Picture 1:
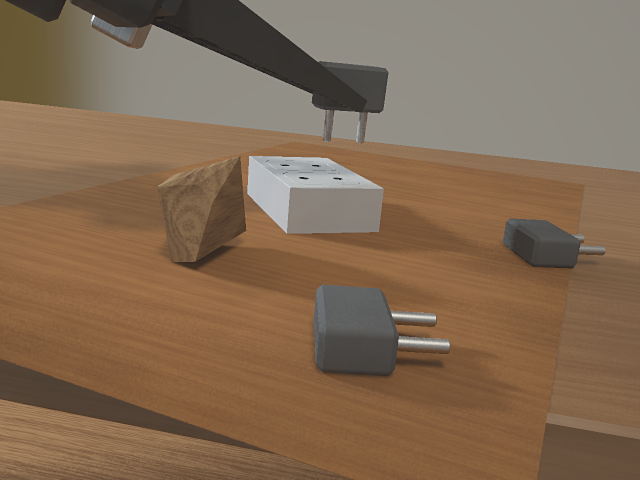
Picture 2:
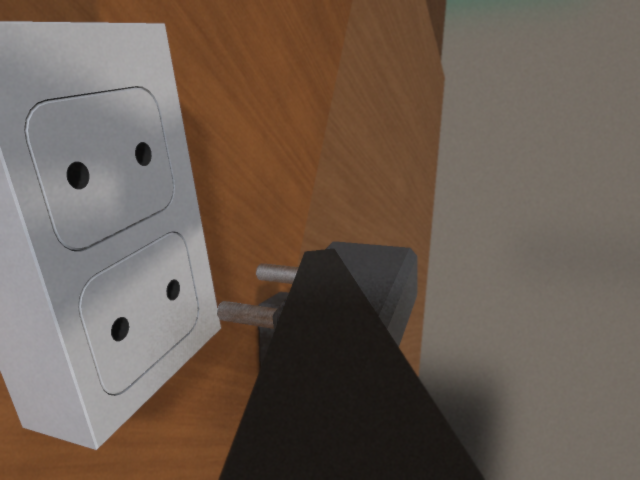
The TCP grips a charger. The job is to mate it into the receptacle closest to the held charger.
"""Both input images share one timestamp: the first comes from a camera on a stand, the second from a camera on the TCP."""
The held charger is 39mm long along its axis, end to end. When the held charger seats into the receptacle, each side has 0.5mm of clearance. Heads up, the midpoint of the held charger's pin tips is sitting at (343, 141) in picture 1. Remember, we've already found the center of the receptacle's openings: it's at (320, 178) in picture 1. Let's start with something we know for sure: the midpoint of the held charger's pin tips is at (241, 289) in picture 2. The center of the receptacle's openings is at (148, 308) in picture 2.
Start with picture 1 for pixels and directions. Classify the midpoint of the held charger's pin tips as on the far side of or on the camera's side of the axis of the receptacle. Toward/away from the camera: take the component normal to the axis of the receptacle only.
Far side

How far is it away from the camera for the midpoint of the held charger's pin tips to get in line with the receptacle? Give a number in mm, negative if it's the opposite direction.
-5.4
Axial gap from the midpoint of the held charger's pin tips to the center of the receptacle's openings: 19.2 mm
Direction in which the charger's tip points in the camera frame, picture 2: [-0.93, -0.08, 0.37]
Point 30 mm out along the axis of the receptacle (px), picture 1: (325, 120)
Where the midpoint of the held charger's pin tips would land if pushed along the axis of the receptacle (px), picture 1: (340, 178)
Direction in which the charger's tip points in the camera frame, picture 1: [-0.11, 0.95, 0.31]

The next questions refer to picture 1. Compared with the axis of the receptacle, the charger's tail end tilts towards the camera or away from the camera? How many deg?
1° towards

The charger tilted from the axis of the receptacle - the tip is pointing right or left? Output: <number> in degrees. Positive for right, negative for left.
-1

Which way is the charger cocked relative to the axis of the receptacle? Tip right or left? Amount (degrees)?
1° left
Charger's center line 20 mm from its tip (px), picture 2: (319, 299)
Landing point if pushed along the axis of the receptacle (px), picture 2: (176, 282)
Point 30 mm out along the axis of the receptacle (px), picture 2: (259, 324)

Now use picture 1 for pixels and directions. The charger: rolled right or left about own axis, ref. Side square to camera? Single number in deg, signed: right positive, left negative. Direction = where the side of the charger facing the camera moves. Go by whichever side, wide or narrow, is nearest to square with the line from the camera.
25

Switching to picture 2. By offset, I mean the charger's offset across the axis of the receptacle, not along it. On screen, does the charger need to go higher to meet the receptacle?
No

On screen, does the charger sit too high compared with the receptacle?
Yes

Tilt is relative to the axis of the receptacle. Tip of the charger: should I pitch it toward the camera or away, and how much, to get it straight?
Away, 2°

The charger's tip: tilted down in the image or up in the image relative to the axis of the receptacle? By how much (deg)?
1° up
